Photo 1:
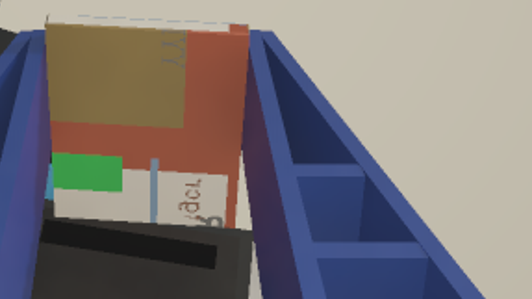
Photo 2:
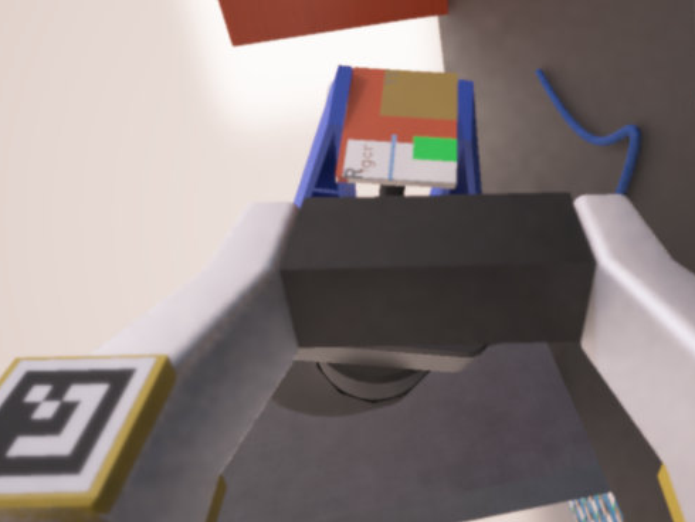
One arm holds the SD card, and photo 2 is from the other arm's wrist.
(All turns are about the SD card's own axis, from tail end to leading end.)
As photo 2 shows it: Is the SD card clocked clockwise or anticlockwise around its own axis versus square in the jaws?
anticlockwise

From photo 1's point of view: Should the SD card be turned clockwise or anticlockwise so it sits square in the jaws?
anticlockwise
